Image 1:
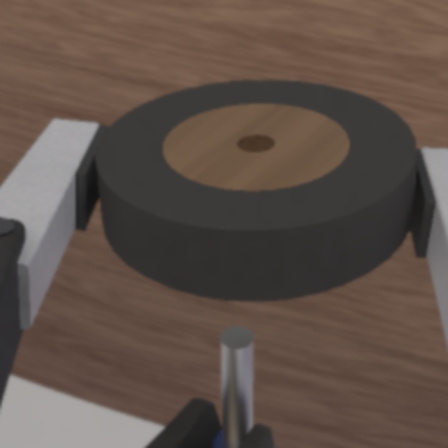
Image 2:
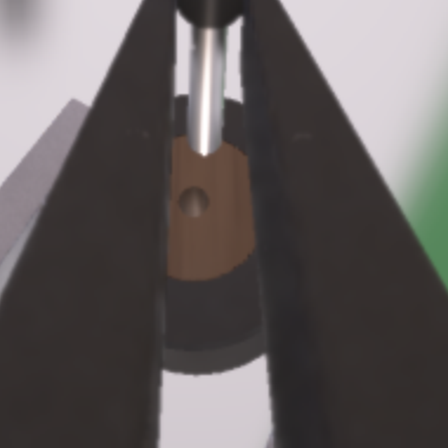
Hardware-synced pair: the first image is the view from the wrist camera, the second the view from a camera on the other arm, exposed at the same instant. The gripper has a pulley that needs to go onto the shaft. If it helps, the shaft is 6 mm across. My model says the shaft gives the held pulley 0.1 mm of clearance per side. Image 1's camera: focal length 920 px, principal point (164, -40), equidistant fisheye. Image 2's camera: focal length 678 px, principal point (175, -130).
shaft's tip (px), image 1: (237, 337)
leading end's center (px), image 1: (257, 211)
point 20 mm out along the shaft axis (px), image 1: (236, 255)
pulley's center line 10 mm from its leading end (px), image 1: (256, 159)
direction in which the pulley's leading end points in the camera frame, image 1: [0.06, 0.96, 0.27]
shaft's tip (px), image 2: (204, 138)
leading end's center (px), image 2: (193, 201)
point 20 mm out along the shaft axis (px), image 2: (201, 203)
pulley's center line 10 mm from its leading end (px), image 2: (195, 224)
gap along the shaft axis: 27.1 mm
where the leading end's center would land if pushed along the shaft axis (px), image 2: (196, 116)
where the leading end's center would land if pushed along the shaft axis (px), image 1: (256, 325)

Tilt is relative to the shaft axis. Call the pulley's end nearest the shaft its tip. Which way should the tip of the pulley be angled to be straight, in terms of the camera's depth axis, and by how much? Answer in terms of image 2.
Away from the camera, 4.6°

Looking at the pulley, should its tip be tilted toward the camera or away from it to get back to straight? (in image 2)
away

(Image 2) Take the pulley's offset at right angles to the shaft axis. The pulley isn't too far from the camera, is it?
Yes, it is.

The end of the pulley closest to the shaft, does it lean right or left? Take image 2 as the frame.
It leans left.
